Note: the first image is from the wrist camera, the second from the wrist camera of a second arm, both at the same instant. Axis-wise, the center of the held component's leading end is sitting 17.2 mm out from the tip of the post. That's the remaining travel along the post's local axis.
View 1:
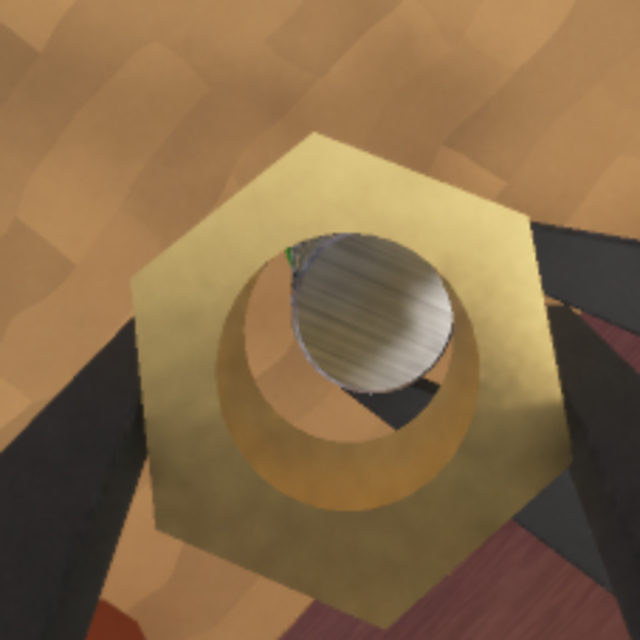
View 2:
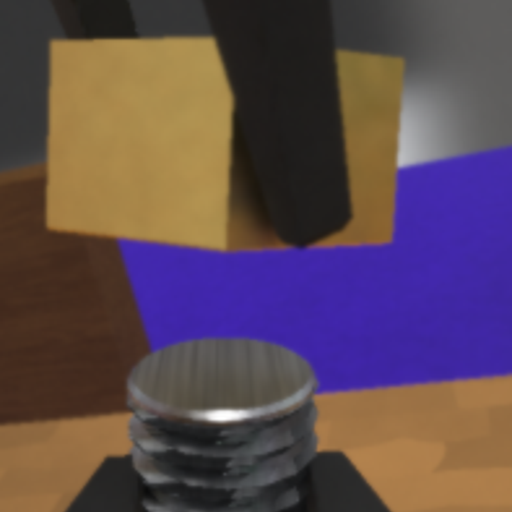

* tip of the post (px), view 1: [375, 309]
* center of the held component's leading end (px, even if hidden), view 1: [348, 330]
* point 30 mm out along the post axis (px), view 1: [403, 384]
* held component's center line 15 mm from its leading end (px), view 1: [348, 356]
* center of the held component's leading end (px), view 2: [217, 224]
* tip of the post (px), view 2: [221, 370]
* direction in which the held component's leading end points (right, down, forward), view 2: [-0.05, 1.00, 0.08]
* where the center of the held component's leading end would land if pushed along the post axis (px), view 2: [220, 354]
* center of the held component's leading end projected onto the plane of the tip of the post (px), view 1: [341, 295]
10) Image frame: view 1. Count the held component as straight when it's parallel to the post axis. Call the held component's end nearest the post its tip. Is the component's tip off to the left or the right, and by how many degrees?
The right, 4°
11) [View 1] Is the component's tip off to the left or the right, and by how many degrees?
The right, 4°
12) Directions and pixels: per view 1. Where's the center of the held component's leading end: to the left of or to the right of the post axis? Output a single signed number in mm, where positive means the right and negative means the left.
-4.8
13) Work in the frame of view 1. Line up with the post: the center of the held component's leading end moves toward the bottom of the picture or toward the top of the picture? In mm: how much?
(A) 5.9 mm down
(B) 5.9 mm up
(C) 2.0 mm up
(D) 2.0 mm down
D
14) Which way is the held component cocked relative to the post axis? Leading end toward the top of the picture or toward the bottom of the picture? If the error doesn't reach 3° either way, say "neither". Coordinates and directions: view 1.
down
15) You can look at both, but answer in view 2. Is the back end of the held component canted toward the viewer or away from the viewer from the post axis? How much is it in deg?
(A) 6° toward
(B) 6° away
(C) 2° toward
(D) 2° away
B
